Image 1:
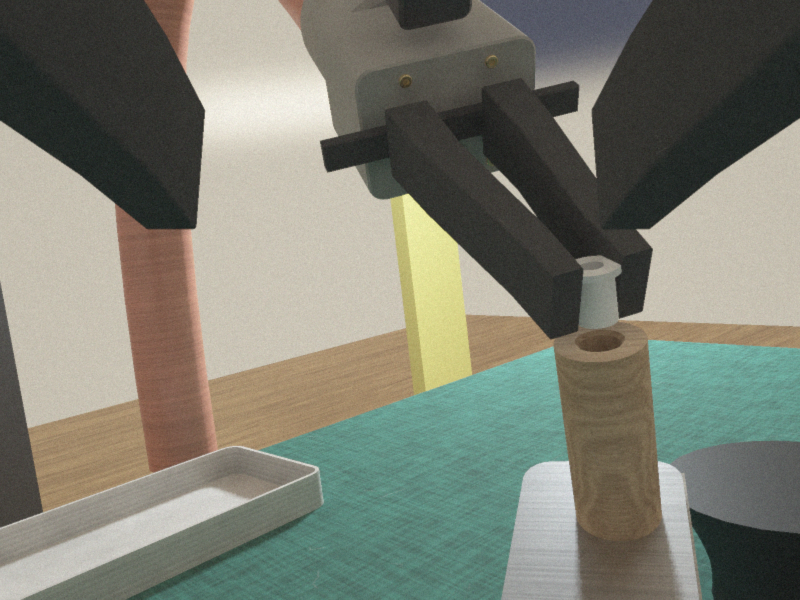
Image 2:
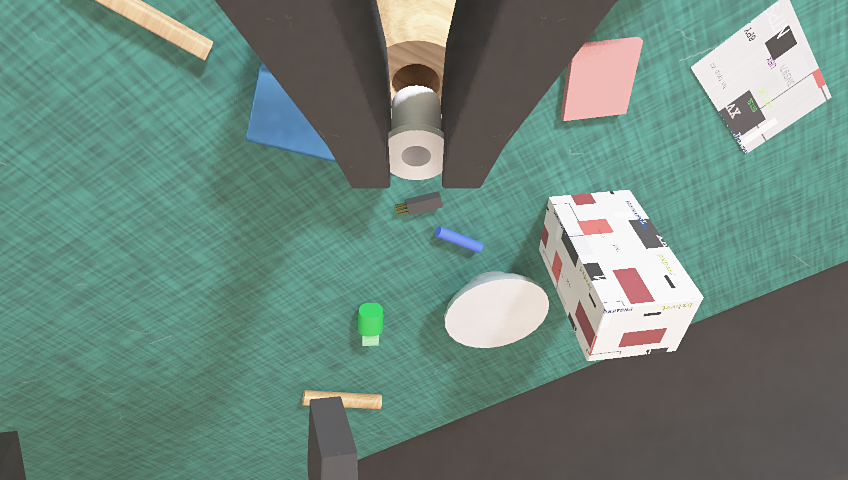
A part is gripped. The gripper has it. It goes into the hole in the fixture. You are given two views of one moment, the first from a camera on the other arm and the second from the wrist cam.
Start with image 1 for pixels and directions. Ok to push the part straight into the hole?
Yes. It's lined up and straight, so slide it straight in.
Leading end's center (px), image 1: (597, 319)
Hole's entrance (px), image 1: (599, 340)
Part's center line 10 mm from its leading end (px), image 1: (593, 287)
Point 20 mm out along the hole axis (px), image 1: (592, 275)
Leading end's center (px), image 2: (416, 105)
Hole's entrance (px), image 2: (416, 87)
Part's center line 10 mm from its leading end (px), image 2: (416, 135)
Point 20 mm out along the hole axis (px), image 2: (416, 147)
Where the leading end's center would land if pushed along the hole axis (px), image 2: (416, 87)
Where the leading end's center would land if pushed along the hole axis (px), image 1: (599, 340)
